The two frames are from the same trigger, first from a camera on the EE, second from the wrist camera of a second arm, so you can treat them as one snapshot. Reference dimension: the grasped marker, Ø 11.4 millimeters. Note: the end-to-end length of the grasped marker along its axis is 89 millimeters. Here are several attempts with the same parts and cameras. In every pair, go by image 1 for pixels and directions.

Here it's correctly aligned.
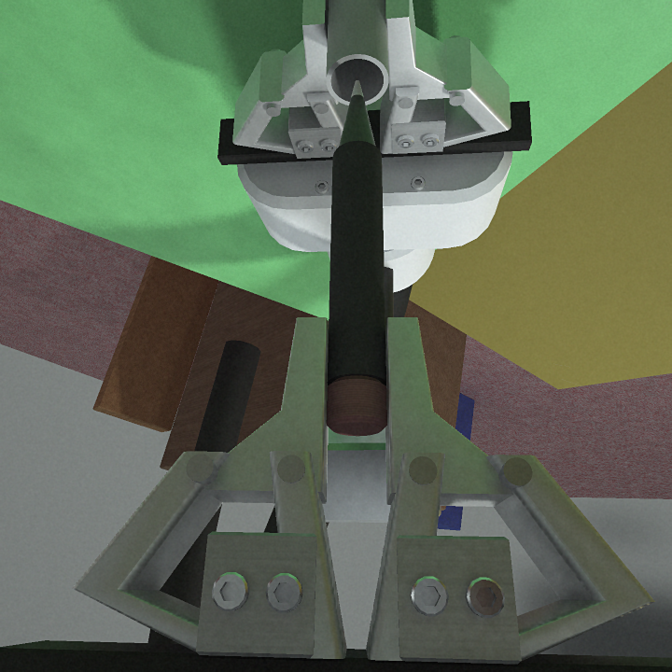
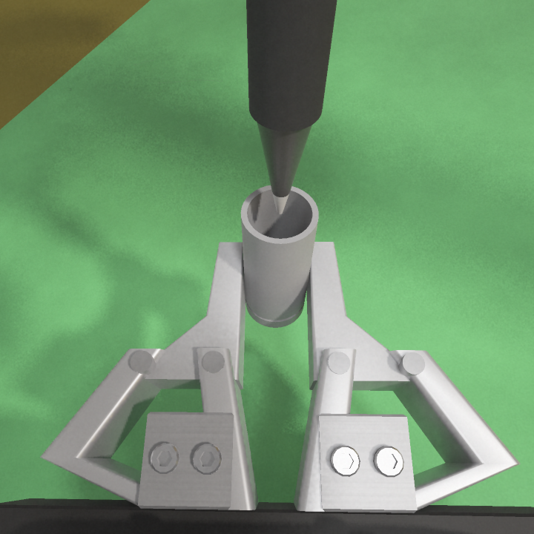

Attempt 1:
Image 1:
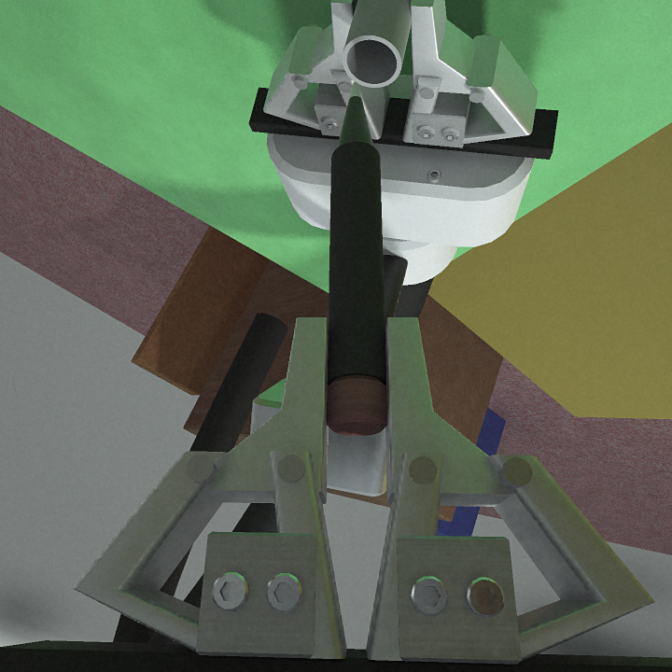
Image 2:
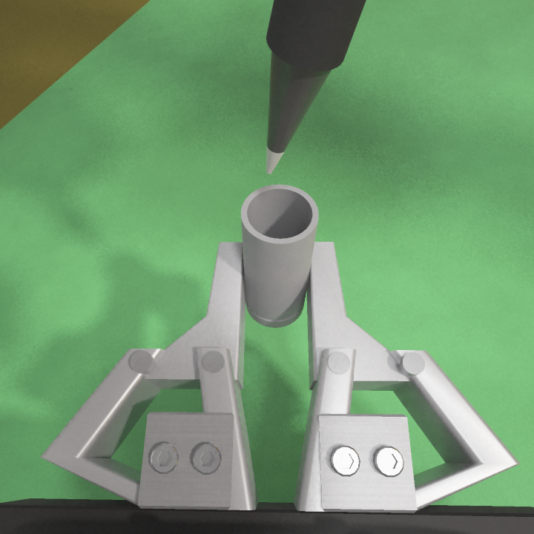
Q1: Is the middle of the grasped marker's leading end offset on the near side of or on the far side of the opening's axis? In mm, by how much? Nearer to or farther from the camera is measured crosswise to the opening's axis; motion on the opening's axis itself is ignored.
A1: 0.9 mm to the near side
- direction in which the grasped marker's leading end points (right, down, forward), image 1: [0.01, -0.91, 0.42]

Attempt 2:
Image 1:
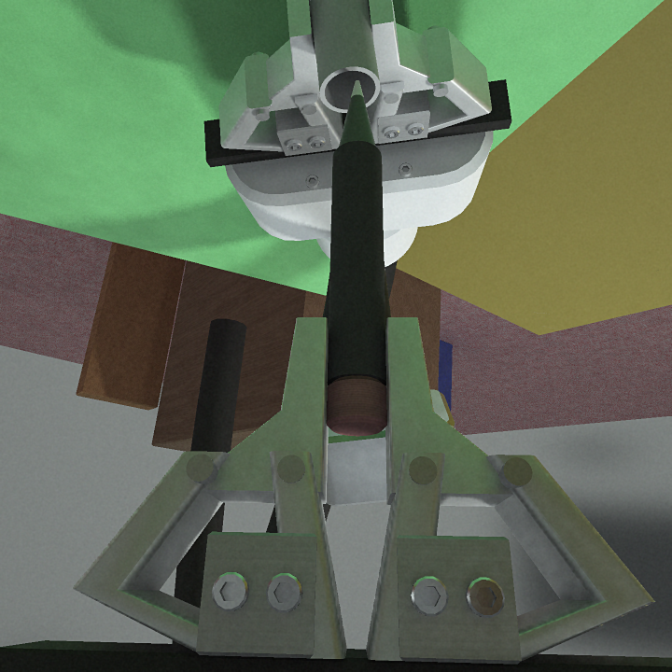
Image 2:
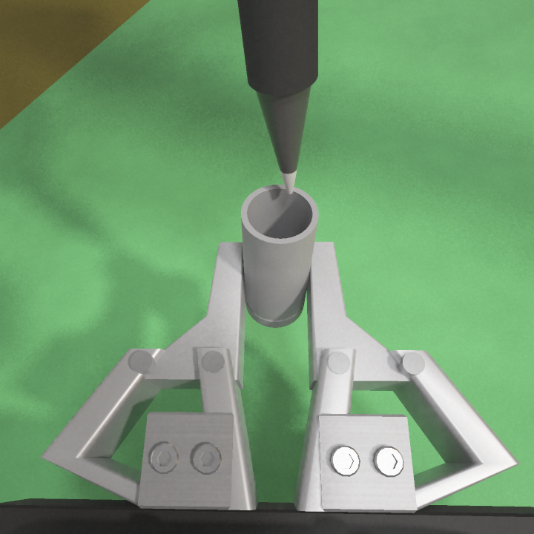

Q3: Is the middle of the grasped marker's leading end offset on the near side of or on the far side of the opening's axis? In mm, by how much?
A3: 4.1 mm to the near side
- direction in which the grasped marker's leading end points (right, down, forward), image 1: [0.02, -0.91, 0.41]
